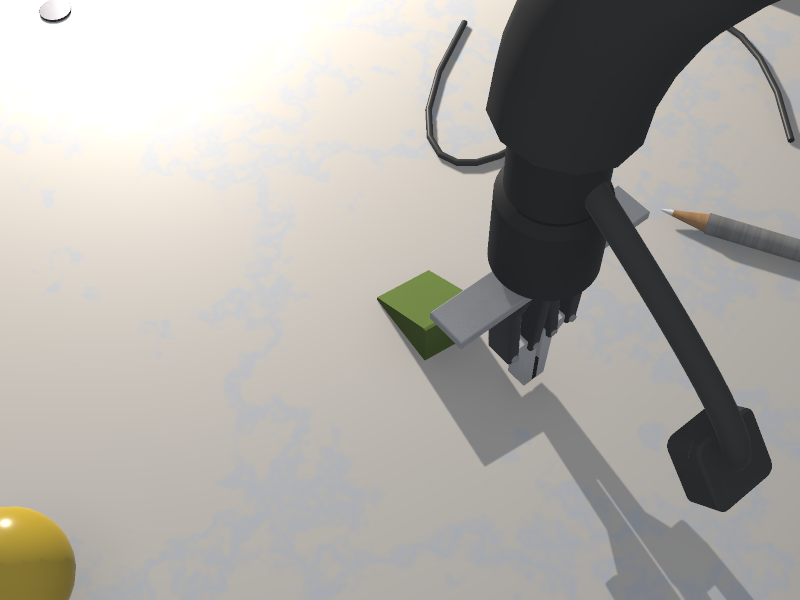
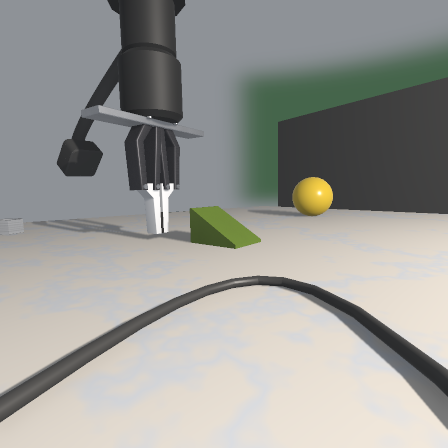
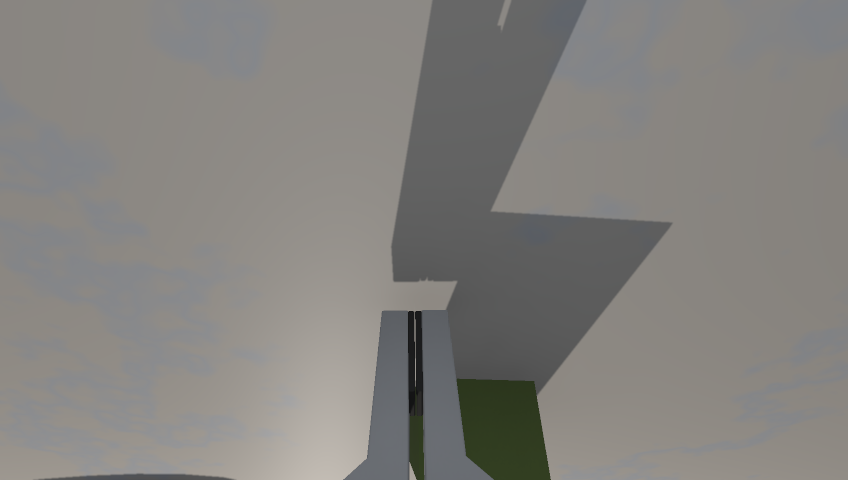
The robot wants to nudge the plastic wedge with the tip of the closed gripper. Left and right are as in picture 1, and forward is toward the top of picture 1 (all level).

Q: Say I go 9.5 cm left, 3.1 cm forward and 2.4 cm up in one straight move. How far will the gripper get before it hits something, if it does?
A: About 4.6 cm
